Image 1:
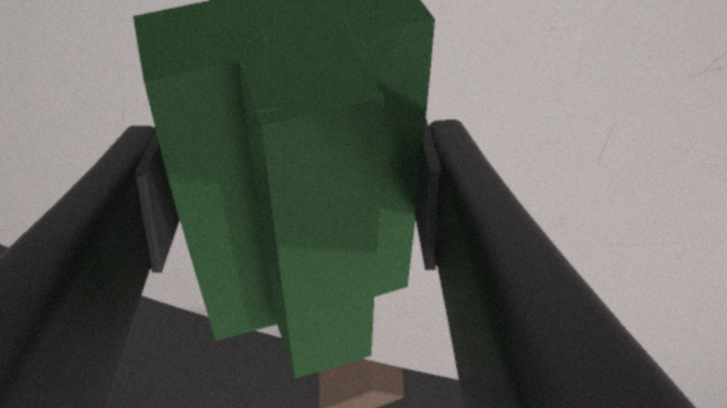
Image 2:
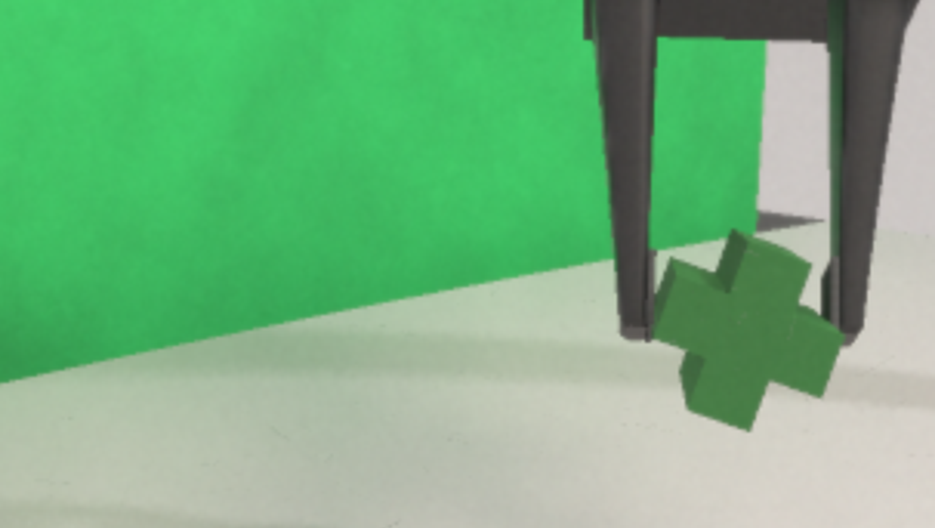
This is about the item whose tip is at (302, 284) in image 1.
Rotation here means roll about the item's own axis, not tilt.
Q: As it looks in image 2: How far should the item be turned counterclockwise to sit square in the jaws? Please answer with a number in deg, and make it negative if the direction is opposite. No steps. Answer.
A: 18

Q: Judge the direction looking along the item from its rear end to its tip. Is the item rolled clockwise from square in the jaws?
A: No

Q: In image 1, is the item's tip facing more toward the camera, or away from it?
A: Away

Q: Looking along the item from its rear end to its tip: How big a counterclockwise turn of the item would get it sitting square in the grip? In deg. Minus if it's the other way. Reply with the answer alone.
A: -18
